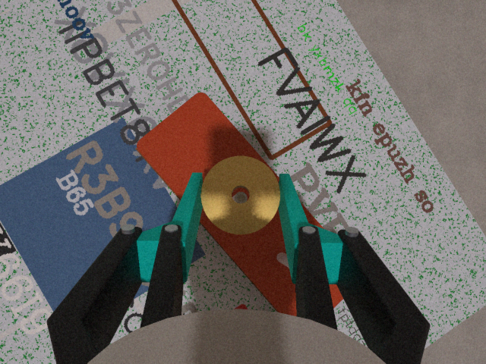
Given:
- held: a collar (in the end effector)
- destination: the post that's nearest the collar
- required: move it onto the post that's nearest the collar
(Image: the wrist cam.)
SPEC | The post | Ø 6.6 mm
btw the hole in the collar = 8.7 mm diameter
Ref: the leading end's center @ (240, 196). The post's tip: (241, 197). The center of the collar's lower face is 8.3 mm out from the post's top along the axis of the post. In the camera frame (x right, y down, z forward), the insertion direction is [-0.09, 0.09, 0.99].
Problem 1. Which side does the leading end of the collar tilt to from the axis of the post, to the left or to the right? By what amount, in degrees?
4.6 deg right
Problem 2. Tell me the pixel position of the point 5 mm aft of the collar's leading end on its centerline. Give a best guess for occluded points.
(240, 194)
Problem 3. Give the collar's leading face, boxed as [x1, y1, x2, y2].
[202, 158, 278, 234]
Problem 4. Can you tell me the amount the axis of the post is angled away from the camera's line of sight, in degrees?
5.7
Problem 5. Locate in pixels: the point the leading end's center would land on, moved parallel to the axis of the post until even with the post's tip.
(239, 197)
